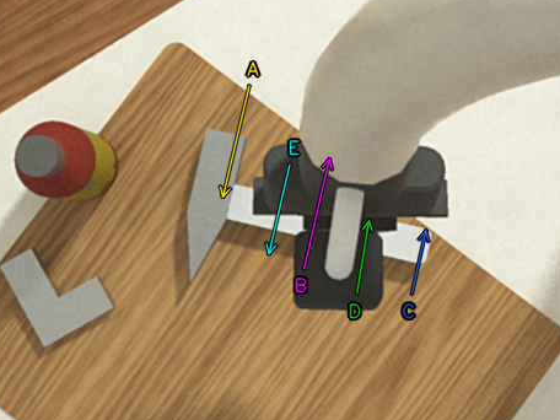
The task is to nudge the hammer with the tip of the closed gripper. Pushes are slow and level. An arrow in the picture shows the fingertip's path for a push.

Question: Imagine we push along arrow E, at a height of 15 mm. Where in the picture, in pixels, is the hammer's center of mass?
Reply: [223, 194]

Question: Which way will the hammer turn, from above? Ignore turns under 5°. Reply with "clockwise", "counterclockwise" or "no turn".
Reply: clockwise
